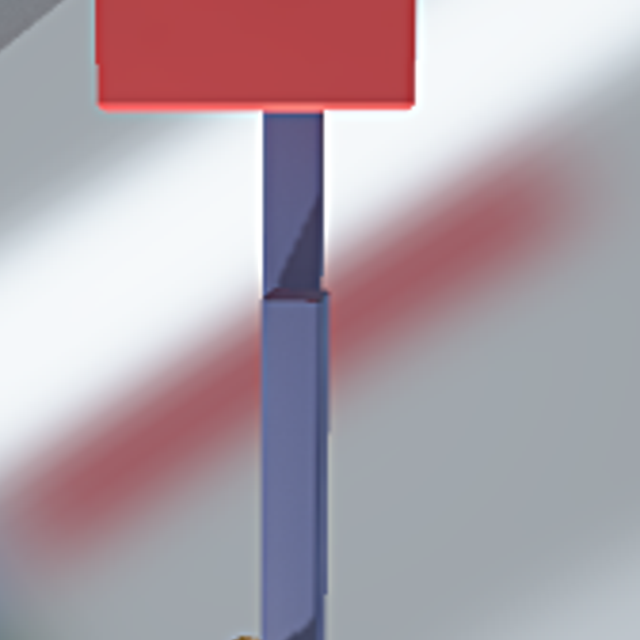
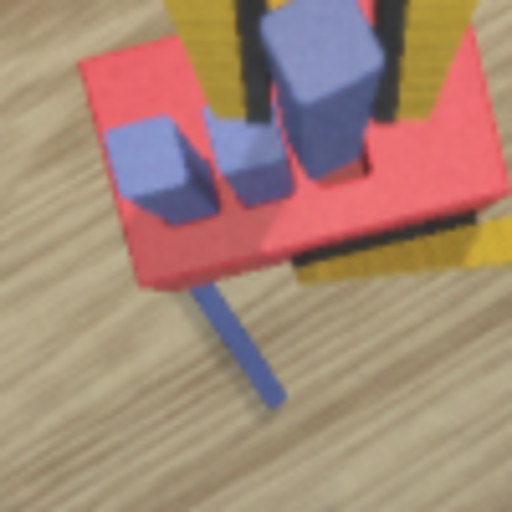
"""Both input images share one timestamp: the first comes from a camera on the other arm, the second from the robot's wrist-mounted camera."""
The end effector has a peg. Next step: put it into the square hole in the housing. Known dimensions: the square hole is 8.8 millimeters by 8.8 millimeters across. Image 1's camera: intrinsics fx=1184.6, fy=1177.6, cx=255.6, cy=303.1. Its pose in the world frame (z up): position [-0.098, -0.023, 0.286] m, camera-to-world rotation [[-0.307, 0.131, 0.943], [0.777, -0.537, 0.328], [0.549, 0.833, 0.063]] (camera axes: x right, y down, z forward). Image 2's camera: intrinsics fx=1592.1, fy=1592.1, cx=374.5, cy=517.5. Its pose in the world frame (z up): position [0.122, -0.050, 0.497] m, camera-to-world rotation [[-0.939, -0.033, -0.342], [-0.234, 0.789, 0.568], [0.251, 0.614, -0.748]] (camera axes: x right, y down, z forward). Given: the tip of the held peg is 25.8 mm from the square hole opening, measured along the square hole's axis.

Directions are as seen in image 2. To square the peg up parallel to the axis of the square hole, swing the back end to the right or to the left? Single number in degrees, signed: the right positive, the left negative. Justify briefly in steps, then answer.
Tip at [322, 142]
50 mm back along its center line: [322, 95]
If it were straight, that would be at [322, 95]
The difference has a component of 0.0 px to the right
At about 9.32 px/mm, that's 0.0 / 9.32 = 0.0 mm
Its back end leans asin(0.0 / 50) = 0° that way
Final answer: 0
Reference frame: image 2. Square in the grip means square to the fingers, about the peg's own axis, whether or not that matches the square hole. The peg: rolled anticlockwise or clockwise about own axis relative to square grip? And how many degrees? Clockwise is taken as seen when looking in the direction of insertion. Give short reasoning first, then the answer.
Across its tip, its midline runs from [295, 156] to [349, 128]
Square in the fingers, that would run from [291, 142] to [352, 142]
So it's rolled about 27° anticlockwise
Final answer: anticlockwise, 27°
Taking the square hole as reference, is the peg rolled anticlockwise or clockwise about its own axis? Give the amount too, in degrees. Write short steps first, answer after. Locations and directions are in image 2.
Across its tip, its midline runs from [295, 156] to [349, 128]
Matched to the square hole, that would run from [292, 149] to [351, 134]
So it's rolled about 13° anticlockwise
Final answer: anticlockwise, 13°
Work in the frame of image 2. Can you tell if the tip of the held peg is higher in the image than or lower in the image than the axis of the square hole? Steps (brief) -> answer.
Tip at [322, 142], square hole at [338, 153]
Gap along the axis ≈ 25.8 mm
Pushed straight in, it lands at [322, 159]
Its miss has a component of 5.6 px toward the bottom of the picture
Scale that way ≈ 6.61 px/mm
Offset = 5.6 / 6.61 = 0.8 mm
Final answer: lower
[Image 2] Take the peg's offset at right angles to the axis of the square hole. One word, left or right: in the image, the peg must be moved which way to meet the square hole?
right
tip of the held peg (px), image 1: [296, 294]
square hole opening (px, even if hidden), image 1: [296, 107]
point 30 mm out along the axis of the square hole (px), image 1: [295, 327]
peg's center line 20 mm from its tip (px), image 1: [295, 431]
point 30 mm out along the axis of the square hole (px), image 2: [340, 132]
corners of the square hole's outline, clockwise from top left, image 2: [303, 132], [358, 118], [372, 174], [317, 188]
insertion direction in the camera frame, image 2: [-0.03, -0.13, 0.99]
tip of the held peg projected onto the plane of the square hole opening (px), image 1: [297, 107]
